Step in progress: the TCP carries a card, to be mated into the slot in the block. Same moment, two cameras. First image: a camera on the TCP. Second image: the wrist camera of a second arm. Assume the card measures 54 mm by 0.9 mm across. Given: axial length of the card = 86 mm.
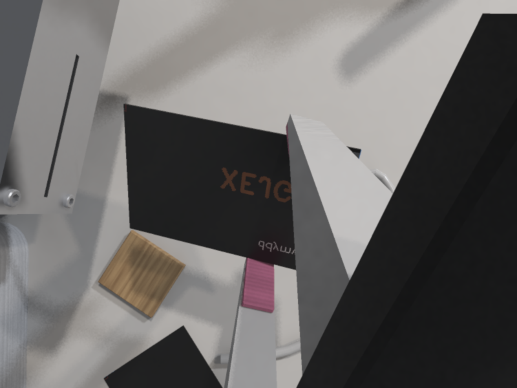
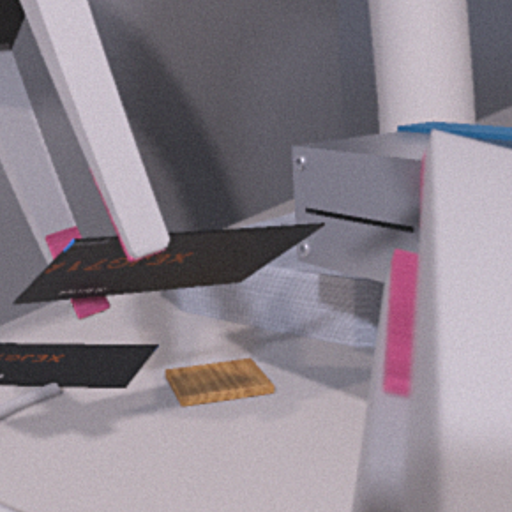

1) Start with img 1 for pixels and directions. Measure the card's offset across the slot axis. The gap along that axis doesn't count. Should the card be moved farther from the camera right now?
No

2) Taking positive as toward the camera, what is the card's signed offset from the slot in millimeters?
-9 mm

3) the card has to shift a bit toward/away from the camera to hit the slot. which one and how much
toward, 9 mm

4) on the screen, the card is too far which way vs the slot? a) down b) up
a

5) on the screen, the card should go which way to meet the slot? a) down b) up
b

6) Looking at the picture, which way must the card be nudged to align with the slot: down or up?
Up

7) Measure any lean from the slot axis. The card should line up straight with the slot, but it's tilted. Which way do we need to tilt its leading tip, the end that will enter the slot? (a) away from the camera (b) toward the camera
b

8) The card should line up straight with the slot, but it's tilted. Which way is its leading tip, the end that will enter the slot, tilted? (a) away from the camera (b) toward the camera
a

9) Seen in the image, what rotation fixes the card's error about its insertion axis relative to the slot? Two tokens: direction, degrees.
clockwise 29.6

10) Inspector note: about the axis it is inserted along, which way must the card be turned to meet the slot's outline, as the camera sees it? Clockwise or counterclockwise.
clockwise
